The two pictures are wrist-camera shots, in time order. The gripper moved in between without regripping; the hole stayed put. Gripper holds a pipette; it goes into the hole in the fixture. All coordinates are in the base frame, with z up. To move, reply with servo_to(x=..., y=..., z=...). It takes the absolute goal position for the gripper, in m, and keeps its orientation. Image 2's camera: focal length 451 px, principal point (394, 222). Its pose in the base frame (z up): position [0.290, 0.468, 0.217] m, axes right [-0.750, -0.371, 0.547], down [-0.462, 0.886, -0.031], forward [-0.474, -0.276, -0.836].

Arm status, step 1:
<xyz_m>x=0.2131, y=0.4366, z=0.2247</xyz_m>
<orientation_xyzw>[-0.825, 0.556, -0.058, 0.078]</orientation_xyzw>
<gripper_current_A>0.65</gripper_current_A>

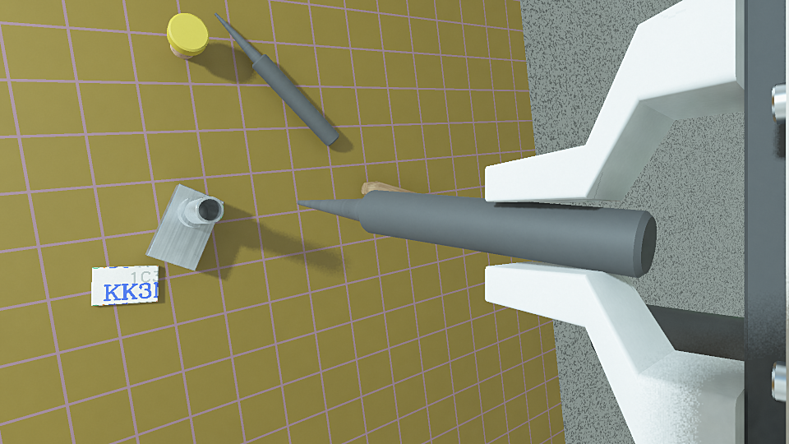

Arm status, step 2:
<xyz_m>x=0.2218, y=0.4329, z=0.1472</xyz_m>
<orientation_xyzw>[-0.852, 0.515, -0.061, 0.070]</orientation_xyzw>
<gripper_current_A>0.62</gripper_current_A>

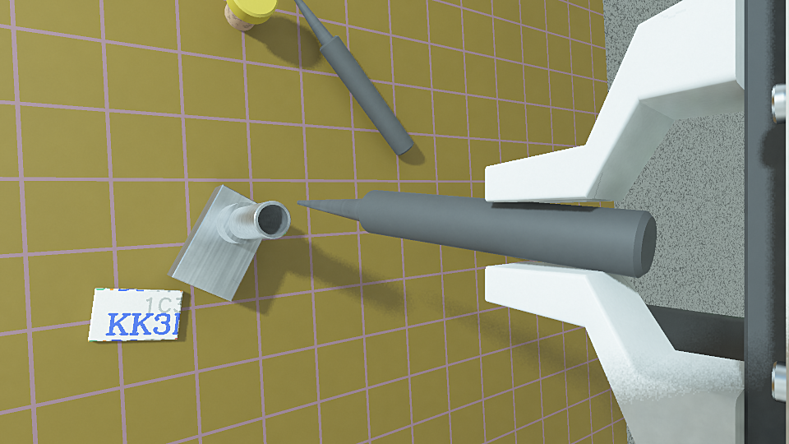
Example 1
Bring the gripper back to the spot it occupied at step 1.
servo_to(x=0.2131, y=0.4366, z=0.2247)

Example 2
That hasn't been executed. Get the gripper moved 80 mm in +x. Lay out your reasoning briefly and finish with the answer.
Now at x=0.2218, y=0.4329, z=0.1472
Move by x=0.0800, y=0.0000, z=0.0000
x: 0.2218 + 0.0800 = 0.3018
y: 0.4329 + 0.0000 = 0.4329
z: 0.1472 + 0.0000 = 0.1472
Final answer: servo_to(x=0.3018, y=0.4329, z=0.1472)
